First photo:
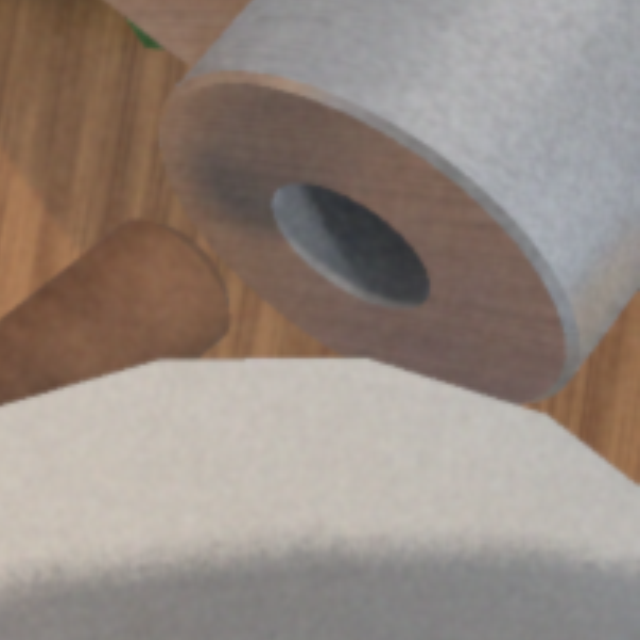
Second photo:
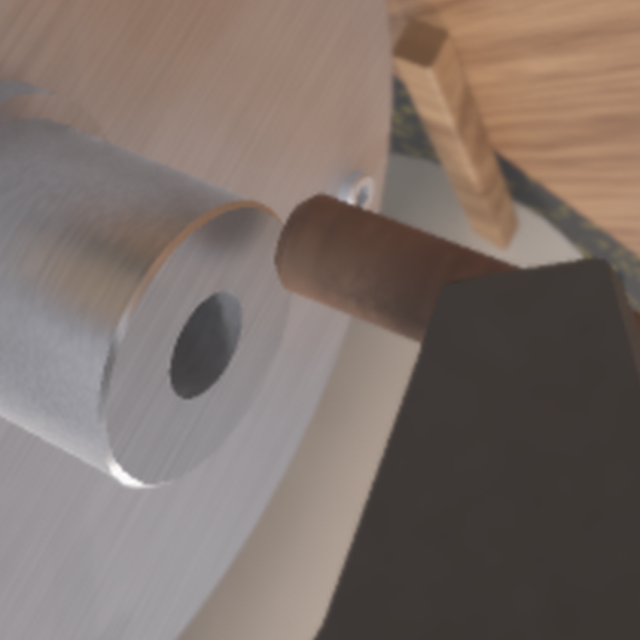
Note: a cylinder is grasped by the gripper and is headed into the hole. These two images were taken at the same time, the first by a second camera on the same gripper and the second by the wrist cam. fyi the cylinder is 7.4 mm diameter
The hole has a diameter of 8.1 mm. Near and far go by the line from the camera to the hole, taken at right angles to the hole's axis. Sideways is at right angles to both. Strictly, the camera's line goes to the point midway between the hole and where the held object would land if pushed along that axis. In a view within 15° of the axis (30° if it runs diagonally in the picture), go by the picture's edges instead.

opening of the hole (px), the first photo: (349, 246)
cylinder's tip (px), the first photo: (186, 269)
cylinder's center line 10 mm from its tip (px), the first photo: (45, 381)
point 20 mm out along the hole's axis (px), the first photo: (95, 559)
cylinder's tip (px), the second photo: (292, 236)
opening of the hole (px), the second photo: (207, 345)
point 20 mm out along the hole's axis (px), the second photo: (446, 456)
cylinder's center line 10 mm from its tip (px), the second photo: (417, 284)
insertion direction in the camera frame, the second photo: [-0.85, -0.27, 0.46]
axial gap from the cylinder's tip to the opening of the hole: 2.4 mm
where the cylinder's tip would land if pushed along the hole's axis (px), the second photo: (266, 225)
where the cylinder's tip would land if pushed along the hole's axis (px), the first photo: (213, 236)

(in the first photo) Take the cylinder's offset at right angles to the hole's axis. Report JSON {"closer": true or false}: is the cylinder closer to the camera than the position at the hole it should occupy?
{"closer": false}

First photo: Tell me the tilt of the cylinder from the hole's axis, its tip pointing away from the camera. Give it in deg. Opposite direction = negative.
3

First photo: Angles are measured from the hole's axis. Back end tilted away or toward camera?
toward
